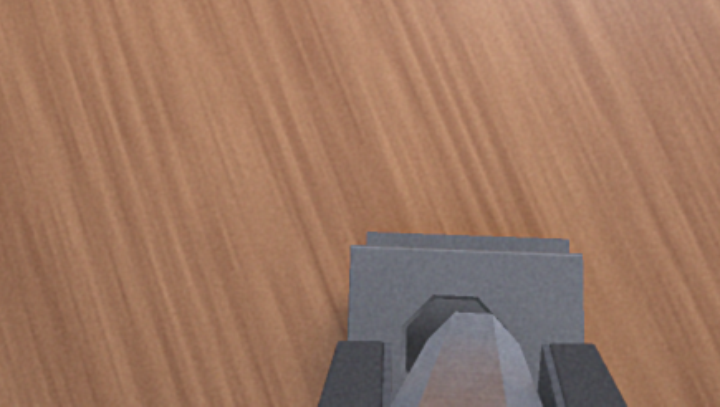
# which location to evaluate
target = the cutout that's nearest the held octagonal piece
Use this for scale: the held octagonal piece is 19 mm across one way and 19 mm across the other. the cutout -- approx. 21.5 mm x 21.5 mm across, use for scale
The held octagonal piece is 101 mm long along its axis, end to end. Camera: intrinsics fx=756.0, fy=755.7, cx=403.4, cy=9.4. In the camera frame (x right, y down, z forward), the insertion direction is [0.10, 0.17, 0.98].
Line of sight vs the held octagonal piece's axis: 8°
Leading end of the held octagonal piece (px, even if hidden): (473, 361)
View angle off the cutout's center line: 15°
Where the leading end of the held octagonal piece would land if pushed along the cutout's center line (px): (473, 354)
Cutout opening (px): (454, 352)
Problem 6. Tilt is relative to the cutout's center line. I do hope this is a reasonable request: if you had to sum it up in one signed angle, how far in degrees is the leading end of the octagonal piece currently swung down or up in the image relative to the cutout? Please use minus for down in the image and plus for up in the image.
-7°
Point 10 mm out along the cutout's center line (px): (453, 365)
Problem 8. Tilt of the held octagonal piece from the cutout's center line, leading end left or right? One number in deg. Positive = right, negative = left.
0
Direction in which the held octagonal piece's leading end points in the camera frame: [0.10, 0.29, 0.95]
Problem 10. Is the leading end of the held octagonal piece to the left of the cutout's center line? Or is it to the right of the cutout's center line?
Right
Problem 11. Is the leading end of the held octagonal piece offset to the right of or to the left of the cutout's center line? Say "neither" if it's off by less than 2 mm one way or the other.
Right
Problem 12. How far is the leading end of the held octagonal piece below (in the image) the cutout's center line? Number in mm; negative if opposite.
+0.3
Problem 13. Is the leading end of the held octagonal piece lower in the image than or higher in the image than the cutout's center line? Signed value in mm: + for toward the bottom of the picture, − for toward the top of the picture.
+0.3
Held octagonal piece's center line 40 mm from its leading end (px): (470, 397)
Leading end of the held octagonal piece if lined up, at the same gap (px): (454, 359)
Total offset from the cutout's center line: 4.1 mm
